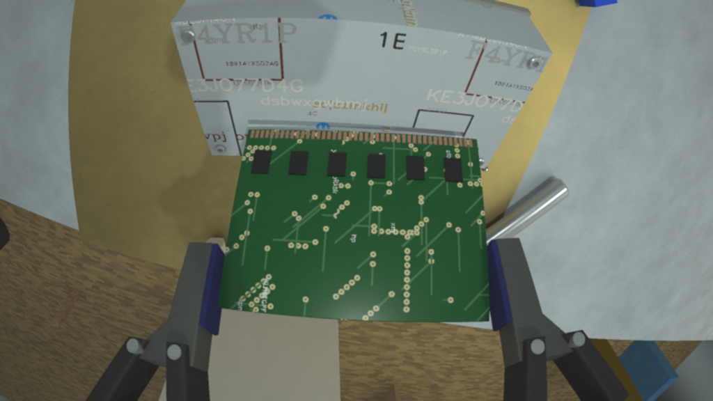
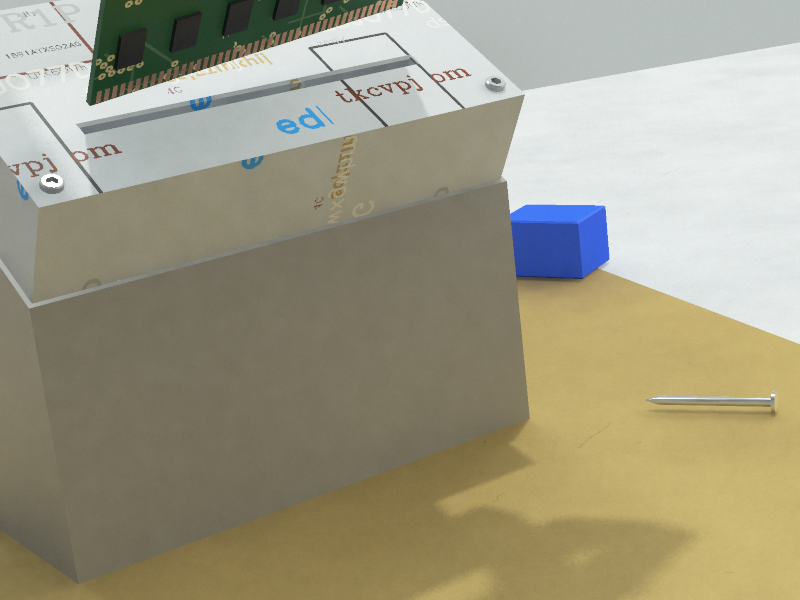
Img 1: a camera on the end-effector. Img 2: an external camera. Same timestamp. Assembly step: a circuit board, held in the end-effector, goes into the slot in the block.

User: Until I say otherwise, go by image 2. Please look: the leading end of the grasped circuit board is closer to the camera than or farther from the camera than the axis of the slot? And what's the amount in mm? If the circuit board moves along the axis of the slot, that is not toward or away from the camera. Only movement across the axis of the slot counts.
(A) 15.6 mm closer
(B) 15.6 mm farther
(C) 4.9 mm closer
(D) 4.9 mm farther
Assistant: D
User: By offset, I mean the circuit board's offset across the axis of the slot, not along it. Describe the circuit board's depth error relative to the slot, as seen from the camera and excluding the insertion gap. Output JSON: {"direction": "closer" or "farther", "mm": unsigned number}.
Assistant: {"direction": "farther", "mm": 4.9}
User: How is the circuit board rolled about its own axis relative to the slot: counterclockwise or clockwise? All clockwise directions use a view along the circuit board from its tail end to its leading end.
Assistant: counterclockwise
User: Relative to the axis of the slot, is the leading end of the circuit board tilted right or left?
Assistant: left
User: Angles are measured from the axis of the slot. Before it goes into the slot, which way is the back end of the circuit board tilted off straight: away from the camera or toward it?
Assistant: The back end is tilted 9° toward the camera.
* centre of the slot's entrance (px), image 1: [358, 127]
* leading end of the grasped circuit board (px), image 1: [362, 132]
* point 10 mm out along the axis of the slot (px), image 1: [358, 146]
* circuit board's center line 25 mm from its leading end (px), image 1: [359, 193]
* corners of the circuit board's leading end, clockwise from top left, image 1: [253, 129], [471, 138], [470, 140], [254, 131]
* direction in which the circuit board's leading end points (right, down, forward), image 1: [0.05, -0.92, 0.38]
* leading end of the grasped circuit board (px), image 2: [253, 51]
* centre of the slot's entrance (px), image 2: [257, 91]
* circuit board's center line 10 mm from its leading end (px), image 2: [261, 18]
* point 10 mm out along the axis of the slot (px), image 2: [263, 55]
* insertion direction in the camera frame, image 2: [-0.19, 0.75, 0.64]
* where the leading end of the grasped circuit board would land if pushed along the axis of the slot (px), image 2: [249, 78]
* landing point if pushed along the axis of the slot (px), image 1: [362, 118]
